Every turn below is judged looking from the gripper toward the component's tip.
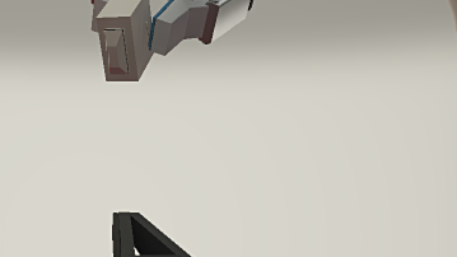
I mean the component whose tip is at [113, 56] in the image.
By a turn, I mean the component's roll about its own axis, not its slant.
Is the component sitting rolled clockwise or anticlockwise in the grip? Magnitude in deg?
clockwise, 17 degrees
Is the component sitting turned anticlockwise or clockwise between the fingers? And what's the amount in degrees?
clockwise, 17 degrees
